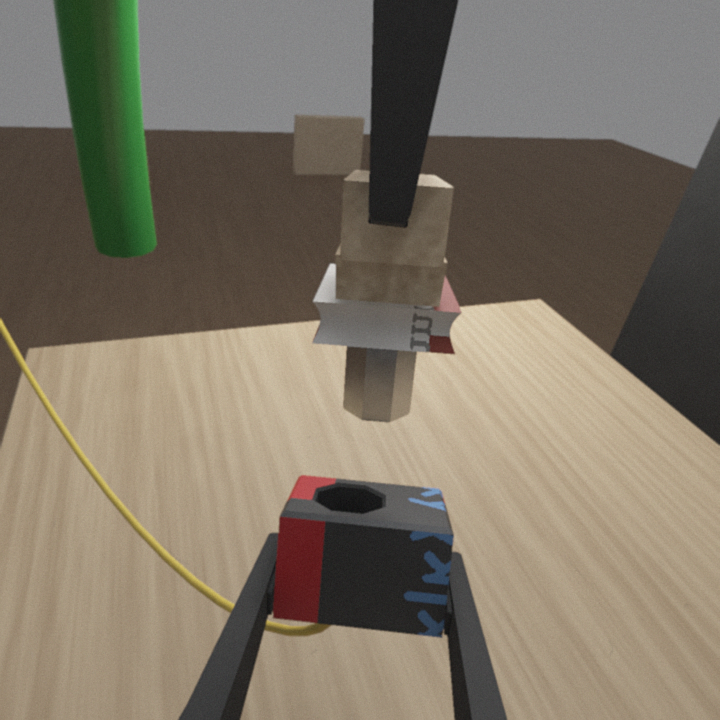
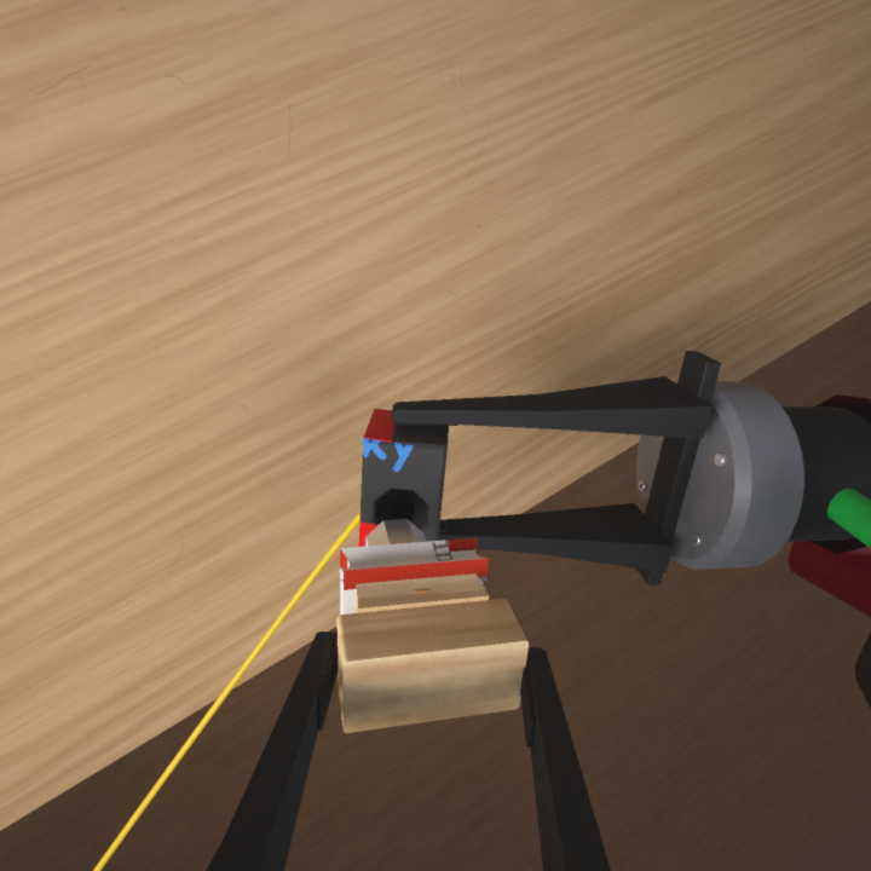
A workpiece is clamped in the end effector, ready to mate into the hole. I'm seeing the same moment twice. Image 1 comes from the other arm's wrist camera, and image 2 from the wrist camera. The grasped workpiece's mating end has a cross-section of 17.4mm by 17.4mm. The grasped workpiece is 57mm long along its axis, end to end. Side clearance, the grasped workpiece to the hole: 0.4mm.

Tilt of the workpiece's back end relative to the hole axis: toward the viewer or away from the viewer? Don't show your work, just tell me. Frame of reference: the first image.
Toward

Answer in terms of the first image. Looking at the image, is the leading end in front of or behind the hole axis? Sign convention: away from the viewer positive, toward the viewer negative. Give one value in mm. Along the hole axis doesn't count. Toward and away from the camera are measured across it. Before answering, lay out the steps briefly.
The first image: leading end at [376, 406], hole at [349, 497]
The second image: leading end at [394, 543], hole at [401, 514]
Let g be the gap along the axis, d the offset away from the first image's camera, and s the offset to the right in the first image
s ≈ 5.0 mm
In the first image it looks 23.9 mm out along the axis: 0.92 g + 0.38 d - 0.01 s = 23.9
In the second image it looks -0.5 mm across the axis (right is positive): -0.99 d - 0.11 s = -0.5
Solving: g = 26.1 mm, d = -0.1 mm
Final answer: -0.1
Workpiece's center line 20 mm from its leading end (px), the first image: [382, 335]
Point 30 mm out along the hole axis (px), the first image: [358, 389]
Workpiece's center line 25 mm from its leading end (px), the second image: [409, 594]
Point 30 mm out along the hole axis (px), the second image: [391, 564]
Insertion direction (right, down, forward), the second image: [0.05, -0.39, 0.92]
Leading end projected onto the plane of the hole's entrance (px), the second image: [401, 501]
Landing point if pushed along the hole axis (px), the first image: [367, 498]

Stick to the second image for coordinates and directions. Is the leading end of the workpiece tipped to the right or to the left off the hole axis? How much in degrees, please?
15 deg left

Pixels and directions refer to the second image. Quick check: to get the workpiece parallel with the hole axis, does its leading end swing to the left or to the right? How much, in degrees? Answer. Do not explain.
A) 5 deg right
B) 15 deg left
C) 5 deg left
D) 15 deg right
D

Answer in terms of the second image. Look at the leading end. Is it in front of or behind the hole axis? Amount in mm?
5.0 mm in front

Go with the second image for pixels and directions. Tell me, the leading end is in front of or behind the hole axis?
In front
